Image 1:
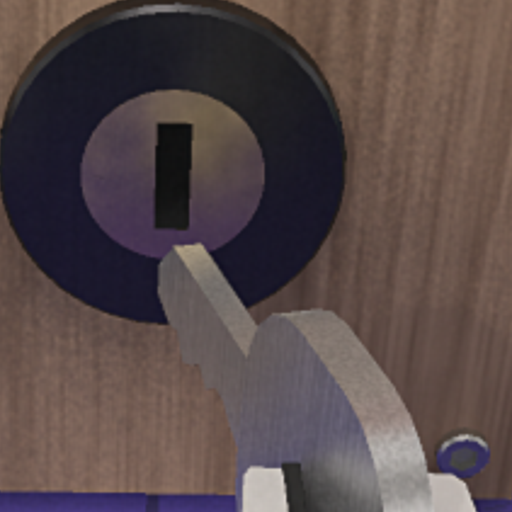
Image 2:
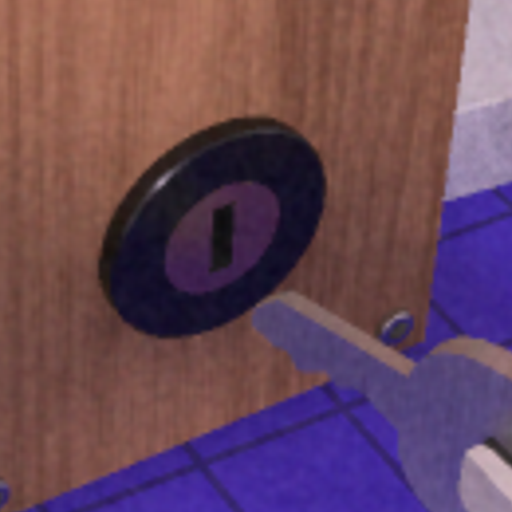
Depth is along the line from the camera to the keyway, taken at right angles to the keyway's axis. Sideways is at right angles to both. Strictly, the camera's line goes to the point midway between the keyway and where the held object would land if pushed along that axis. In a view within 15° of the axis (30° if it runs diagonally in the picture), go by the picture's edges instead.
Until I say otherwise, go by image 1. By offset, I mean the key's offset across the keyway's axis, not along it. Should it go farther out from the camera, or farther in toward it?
Farther in toward the camera, 4 mm.

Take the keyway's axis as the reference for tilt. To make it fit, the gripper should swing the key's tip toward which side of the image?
Right

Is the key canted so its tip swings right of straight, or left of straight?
Left
